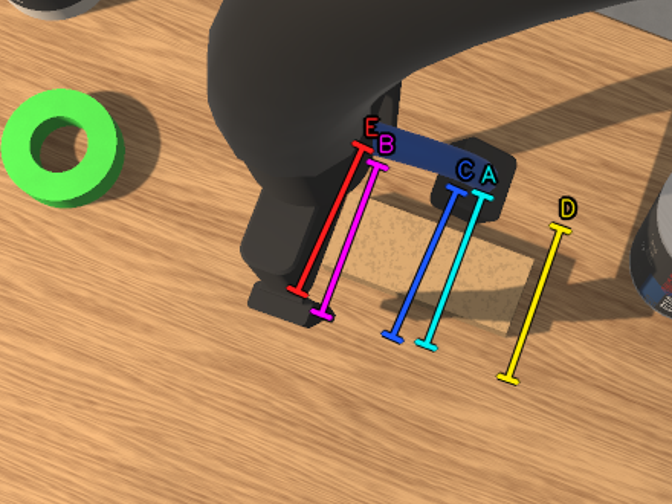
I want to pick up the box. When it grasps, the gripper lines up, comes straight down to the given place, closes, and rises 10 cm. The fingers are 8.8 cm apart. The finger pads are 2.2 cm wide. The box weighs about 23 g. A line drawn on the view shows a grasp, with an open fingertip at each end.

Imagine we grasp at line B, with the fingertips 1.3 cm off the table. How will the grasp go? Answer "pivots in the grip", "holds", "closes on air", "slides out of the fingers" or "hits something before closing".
holds
